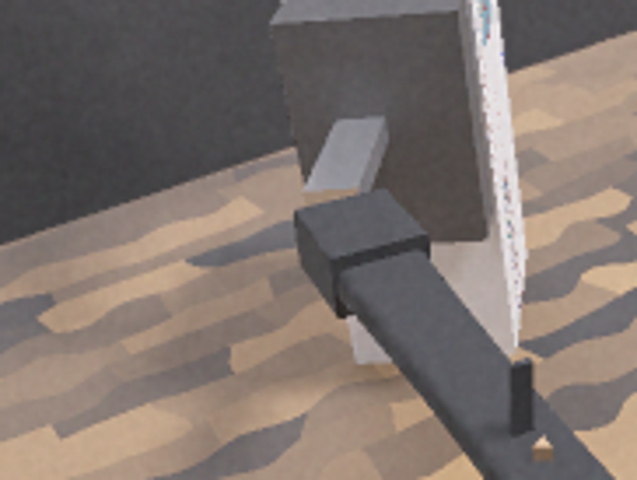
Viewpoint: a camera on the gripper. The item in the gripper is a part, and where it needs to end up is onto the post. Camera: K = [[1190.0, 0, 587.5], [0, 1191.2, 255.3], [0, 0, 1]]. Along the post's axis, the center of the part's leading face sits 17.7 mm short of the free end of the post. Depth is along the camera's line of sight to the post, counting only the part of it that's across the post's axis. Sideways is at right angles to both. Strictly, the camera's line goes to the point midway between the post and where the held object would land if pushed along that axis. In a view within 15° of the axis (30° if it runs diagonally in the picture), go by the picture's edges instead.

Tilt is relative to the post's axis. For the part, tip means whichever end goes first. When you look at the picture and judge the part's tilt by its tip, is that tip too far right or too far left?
The tip is too far left.
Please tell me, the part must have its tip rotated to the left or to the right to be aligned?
To the right.
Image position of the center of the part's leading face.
(342, 226)
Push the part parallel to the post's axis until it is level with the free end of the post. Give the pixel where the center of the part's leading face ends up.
(364, 169)
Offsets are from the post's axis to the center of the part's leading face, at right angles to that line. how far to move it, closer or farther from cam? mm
farther, 7 mm
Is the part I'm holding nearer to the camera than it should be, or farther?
It's nearer than it should be.
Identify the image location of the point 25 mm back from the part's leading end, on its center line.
(415, 316)
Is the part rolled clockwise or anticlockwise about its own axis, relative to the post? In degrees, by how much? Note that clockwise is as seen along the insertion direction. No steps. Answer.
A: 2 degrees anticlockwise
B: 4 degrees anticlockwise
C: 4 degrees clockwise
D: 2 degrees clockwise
C
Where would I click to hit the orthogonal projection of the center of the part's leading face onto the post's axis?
(308, 261)
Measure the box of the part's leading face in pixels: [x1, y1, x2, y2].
[291, 186, 390, 267]
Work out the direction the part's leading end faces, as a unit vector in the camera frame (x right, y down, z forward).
[-0.50, -0.45, 0.74]
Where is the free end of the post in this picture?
(332, 202)
